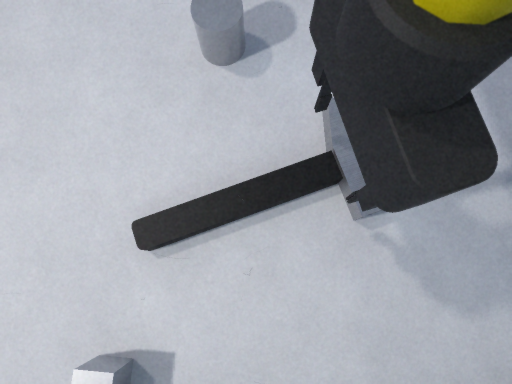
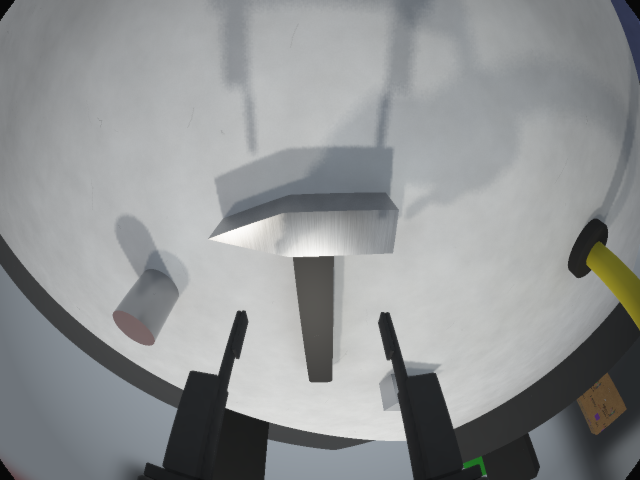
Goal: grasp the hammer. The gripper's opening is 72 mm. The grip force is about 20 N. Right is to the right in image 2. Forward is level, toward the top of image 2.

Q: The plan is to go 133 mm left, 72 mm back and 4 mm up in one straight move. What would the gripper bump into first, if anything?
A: Nothing
